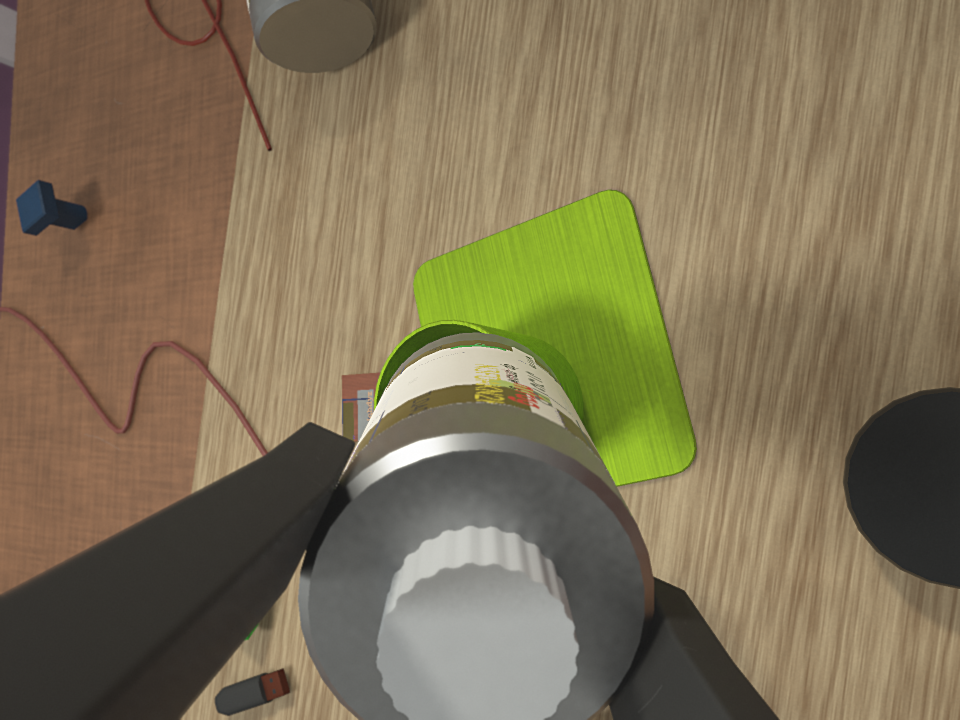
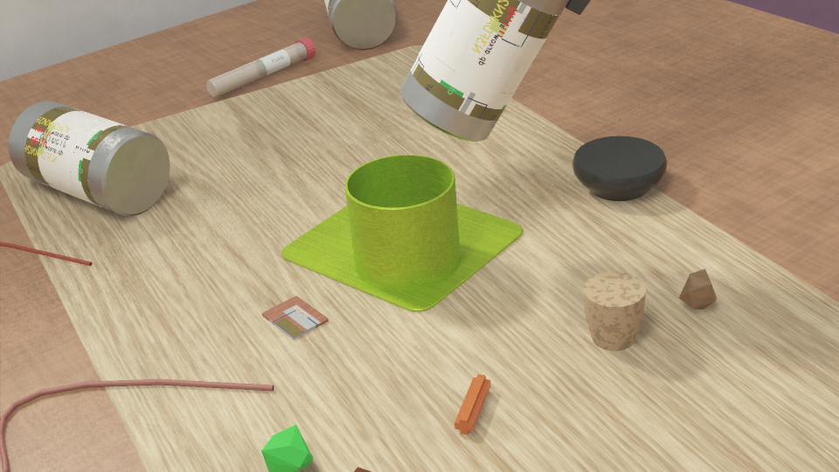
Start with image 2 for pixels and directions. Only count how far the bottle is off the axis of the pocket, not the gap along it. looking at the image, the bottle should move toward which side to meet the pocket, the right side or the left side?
the left side

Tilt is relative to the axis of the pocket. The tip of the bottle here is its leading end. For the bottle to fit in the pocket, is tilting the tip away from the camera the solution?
Yes

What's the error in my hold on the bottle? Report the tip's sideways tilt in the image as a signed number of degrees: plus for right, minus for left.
-32°

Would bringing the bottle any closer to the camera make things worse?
No

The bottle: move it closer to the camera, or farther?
Closer
